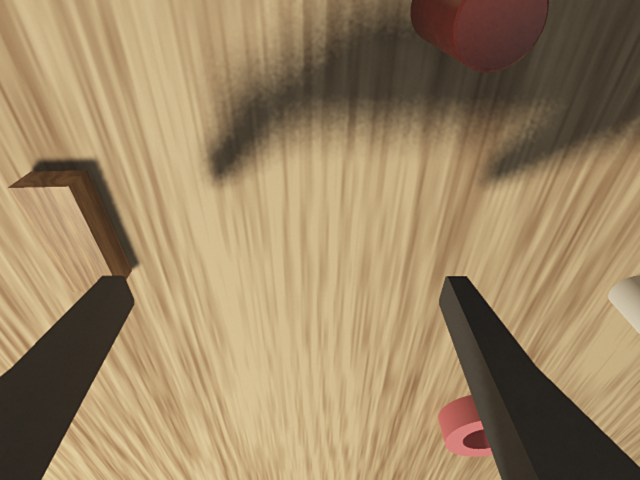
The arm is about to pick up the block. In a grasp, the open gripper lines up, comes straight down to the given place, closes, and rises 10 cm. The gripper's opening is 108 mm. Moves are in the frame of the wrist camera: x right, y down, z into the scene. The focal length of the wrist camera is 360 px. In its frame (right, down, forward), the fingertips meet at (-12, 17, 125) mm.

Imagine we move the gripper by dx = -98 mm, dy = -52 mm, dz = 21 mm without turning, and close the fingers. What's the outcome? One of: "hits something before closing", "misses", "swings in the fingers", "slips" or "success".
misses
